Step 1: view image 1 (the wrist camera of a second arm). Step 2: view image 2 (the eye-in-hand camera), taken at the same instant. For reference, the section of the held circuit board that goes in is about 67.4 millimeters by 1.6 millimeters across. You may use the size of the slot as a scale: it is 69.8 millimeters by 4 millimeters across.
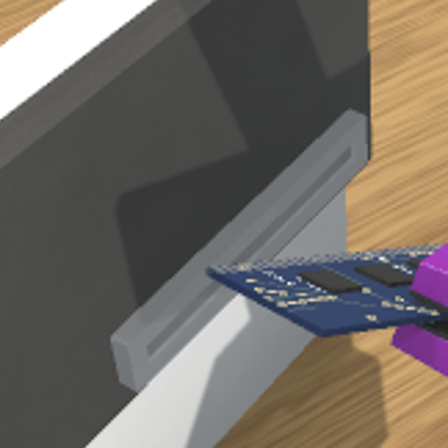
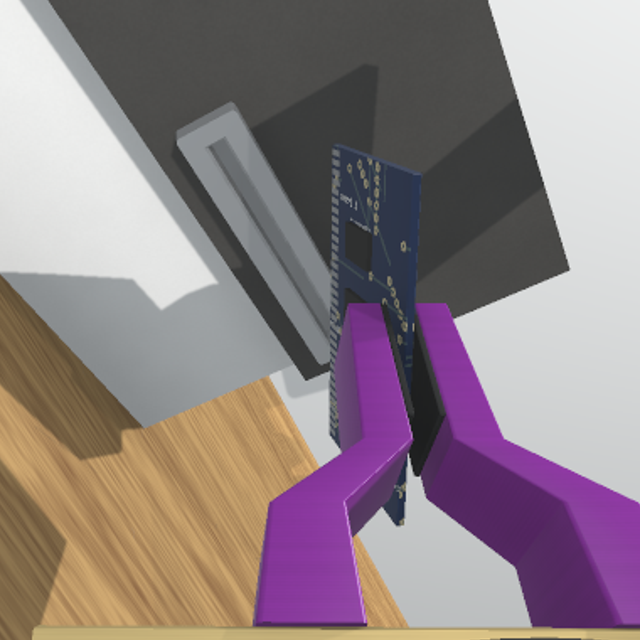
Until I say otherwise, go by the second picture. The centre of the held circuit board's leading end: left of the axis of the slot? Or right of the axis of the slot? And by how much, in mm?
right, 8 mm
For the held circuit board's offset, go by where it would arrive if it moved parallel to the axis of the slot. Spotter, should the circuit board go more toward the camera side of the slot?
No
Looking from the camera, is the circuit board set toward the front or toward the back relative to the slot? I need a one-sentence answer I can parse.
It is set toward the front.
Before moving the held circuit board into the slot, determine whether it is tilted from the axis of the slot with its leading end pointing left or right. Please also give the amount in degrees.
left, 14°
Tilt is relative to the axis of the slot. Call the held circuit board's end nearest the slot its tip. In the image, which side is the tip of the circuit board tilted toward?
Left
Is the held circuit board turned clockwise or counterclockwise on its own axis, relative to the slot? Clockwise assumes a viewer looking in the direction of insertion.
clockwise
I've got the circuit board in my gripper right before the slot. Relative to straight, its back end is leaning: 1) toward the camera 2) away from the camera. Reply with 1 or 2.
1
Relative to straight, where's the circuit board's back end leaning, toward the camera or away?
It's leaning toward the camera.
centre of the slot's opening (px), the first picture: (258, 245)
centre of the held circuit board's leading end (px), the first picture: (343, 256)
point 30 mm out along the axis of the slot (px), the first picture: (377, 303)
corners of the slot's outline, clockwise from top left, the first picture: (149, 345), (353, 145), (353, 158), (151, 359)
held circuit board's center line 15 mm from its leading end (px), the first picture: (393, 280)
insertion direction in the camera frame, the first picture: [-0.85, -0.39, 0.35]
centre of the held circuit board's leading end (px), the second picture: (333, 297)
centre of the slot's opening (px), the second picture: (283, 254)
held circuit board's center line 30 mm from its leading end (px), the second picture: (396, 353)
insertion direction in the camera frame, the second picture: [-0.05, -0.59, 0.80]
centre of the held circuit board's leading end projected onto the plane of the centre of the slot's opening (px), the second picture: (314, 242)
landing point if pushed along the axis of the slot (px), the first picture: (258, 215)
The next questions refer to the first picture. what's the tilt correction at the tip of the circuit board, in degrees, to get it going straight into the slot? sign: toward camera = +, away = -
+21°
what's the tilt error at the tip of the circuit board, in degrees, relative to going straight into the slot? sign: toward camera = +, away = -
-21°
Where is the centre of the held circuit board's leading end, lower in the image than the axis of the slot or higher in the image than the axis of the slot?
higher
